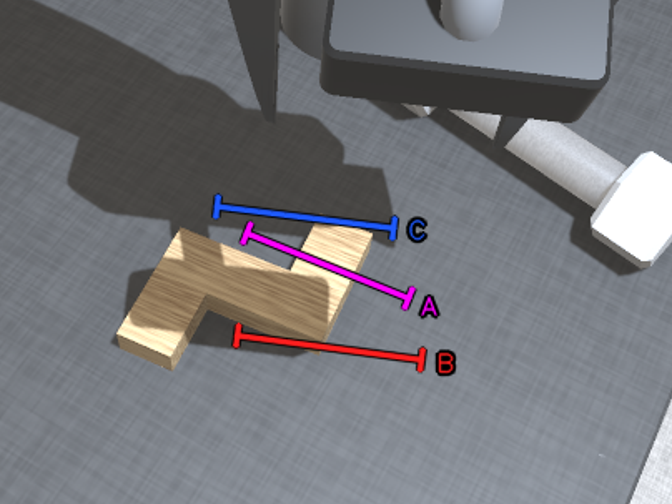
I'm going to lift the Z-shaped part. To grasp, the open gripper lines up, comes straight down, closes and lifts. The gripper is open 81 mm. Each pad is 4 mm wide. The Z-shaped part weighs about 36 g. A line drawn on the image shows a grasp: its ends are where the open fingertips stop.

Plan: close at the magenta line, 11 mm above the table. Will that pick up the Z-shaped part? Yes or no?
Yes
